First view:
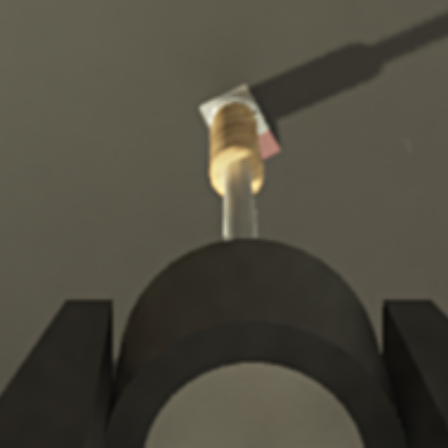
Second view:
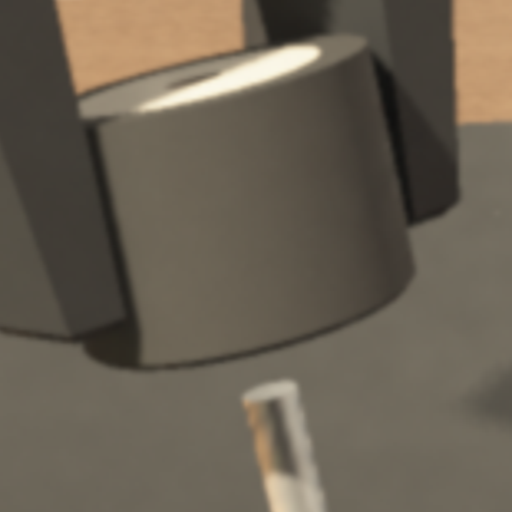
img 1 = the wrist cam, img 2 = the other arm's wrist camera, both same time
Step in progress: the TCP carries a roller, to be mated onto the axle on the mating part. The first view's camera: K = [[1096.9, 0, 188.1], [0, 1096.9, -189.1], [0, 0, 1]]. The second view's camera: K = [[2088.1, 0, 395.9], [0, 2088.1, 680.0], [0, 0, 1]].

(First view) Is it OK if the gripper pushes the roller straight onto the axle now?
Yes. It's lined up and straight, so push it straight on.
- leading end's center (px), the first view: (248, 364)
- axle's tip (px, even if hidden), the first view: (246, 333)
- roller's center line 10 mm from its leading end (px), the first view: (251, 411)
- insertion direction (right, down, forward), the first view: [0.02, -0.02, 1.00]
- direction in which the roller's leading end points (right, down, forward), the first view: [0.03, -0.02, 1.00]
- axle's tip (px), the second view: (269, 391)
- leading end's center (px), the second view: (251, 315)
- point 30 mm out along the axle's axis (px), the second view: (187, 62)
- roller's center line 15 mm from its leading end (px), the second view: (210, 151)
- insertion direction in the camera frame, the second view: [0.21, 0.89, 0.40]
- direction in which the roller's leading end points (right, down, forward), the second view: [0.21, 0.89, 0.40]
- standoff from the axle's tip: 7.3 mm
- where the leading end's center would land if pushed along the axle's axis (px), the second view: (270, 391)
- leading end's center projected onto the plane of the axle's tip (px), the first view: (247, 333)
